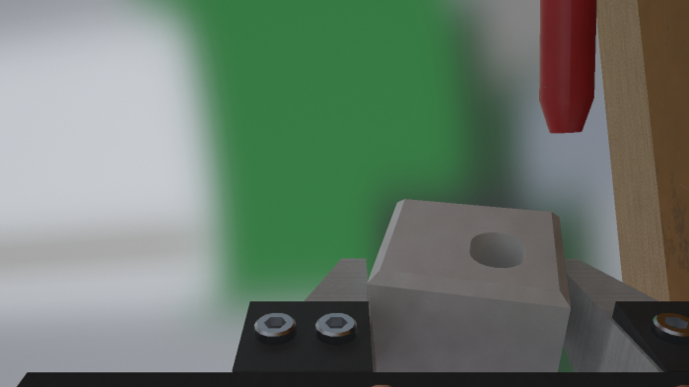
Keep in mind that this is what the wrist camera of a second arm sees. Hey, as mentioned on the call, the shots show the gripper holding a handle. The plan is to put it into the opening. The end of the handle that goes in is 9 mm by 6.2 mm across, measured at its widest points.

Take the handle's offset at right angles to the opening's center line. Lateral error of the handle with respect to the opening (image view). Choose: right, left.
Right
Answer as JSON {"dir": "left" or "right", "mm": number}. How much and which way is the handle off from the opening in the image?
{"dir": "right", "mm": 6.9}
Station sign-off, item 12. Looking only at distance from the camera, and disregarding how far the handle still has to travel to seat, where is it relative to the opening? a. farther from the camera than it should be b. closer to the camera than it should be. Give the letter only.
b
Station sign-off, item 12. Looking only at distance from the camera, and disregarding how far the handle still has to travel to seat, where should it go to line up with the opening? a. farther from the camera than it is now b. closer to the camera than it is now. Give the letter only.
a
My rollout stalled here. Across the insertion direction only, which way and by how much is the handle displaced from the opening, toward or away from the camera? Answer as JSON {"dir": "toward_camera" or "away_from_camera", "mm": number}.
{"dir": "toward_camera", "mm": 10.0}
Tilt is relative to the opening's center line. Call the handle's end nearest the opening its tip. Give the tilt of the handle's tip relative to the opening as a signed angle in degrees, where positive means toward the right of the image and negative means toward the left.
+8°
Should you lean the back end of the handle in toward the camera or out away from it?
toward
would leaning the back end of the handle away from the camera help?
no
